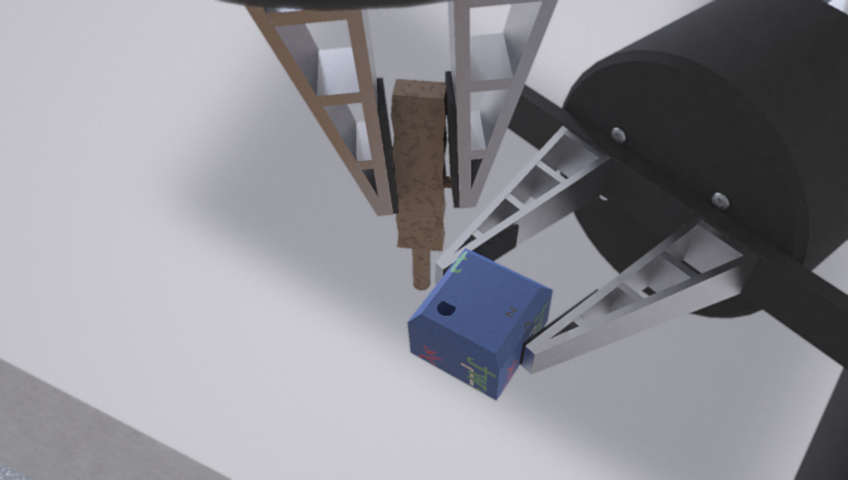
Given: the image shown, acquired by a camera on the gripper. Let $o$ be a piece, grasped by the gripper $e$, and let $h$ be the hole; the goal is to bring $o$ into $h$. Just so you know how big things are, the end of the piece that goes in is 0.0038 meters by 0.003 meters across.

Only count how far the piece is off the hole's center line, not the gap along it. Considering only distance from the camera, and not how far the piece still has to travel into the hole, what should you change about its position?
Move it closer to the camera

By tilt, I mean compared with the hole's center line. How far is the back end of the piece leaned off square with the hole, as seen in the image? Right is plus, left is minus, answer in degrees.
2.1°

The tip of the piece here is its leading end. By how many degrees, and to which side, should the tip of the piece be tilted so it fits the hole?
2.1° to the right

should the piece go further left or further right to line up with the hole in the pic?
further right

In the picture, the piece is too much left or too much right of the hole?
Too much left

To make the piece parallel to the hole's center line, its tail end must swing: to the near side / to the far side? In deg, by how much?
near side, 2.5°

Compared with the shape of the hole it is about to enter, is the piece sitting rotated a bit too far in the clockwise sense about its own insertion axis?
No

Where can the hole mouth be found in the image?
[446, 308]

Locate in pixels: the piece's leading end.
[421, 284]

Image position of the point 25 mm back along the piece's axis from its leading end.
[420, 203]

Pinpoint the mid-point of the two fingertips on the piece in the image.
[424, 194]

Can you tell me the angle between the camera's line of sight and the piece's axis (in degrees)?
38.2°

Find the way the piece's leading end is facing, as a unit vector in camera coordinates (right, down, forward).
[0.00, 0.67, 0.75]

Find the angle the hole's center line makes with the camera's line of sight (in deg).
33.7°

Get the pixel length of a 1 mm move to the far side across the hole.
3.7

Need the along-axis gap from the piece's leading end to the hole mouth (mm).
9 mm

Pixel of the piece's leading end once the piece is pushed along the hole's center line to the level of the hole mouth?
[423, 306]

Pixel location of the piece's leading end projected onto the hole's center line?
[445, 285]
